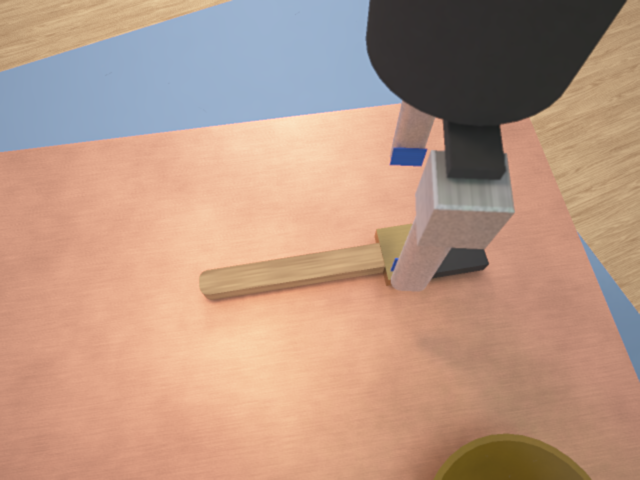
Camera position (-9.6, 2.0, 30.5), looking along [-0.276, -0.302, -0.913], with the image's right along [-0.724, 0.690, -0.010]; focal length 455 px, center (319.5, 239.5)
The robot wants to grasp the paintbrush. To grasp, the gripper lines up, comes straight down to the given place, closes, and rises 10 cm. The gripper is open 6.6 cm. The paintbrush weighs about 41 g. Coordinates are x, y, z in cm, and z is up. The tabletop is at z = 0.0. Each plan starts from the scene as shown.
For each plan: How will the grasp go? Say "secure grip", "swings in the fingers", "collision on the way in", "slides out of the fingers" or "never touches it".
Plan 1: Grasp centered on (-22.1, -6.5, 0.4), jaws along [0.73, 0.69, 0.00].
collision on the way in
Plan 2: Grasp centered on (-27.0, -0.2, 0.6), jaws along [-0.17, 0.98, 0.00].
slides out of the fingers
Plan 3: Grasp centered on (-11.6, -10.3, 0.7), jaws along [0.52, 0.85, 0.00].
secure grip
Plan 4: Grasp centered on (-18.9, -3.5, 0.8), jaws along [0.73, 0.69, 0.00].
collision on the way in
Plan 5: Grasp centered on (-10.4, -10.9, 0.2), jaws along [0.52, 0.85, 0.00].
secure grip
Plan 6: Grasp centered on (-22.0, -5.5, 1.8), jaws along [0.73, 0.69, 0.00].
never touches it
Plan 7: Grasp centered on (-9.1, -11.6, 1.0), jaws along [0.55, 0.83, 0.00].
never touches it
